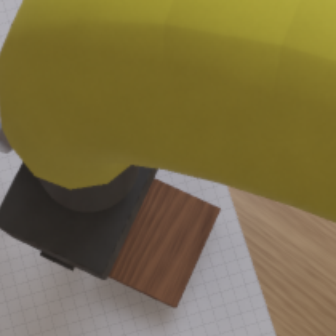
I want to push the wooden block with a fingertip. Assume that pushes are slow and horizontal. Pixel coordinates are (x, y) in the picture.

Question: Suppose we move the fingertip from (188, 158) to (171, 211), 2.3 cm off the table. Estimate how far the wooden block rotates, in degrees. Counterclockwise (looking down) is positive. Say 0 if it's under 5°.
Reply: 0
